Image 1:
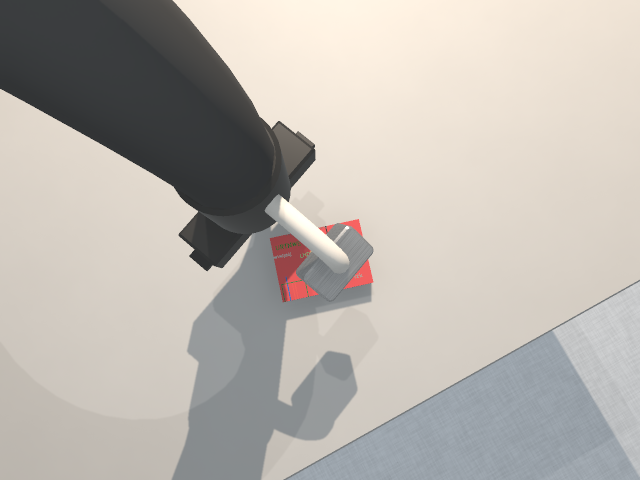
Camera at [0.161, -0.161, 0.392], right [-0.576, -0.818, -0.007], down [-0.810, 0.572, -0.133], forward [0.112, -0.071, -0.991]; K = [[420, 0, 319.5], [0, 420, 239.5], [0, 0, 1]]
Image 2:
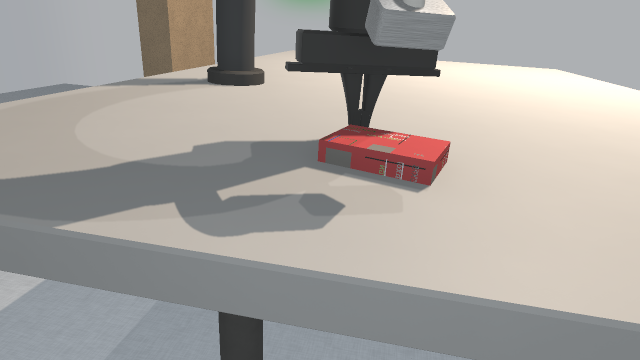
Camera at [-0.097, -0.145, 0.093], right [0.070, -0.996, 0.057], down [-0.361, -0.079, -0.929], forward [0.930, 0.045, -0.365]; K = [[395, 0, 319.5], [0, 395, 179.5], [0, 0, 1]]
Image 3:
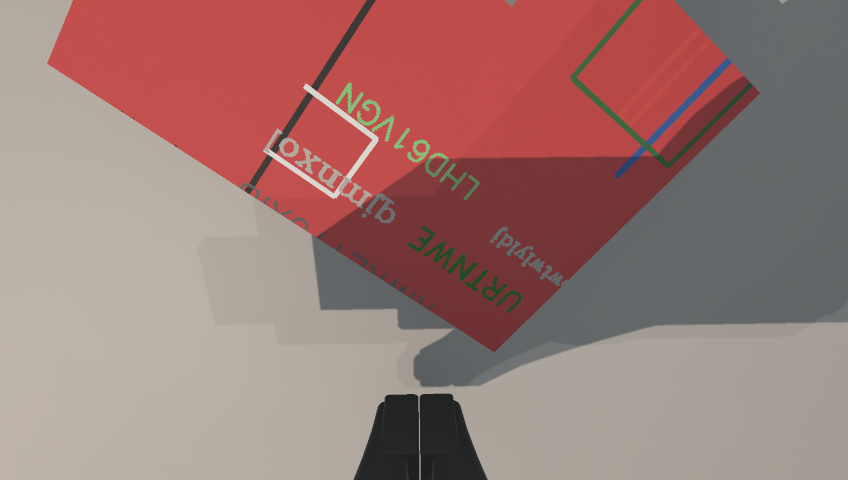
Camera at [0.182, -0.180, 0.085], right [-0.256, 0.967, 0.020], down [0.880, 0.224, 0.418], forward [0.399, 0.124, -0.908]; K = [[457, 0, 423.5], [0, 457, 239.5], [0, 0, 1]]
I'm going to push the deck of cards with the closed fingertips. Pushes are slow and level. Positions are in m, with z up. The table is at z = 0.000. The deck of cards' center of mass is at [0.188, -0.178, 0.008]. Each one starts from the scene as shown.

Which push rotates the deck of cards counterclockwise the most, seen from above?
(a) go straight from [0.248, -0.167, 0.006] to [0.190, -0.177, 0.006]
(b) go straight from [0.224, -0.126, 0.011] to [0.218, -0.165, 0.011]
(a)

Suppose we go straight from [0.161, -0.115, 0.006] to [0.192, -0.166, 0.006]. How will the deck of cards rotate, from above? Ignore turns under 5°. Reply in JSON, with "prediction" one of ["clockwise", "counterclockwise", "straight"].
{"prediction": "clockwise"}

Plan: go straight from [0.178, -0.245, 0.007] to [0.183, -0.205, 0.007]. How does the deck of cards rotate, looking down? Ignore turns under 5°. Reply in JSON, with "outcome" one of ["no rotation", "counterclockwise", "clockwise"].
{"outcome": "no rotation"}

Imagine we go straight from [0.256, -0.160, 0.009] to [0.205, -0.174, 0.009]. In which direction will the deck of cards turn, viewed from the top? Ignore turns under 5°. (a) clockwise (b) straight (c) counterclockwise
c

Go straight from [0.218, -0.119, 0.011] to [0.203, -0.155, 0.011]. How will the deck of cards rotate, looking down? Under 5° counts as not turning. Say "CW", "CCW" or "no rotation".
no rotation

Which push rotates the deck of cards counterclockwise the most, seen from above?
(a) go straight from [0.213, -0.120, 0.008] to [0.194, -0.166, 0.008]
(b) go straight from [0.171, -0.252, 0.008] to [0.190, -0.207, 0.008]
(b)

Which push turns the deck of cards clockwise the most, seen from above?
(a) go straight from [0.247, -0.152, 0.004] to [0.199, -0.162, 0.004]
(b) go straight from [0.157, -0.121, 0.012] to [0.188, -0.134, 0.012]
(b)
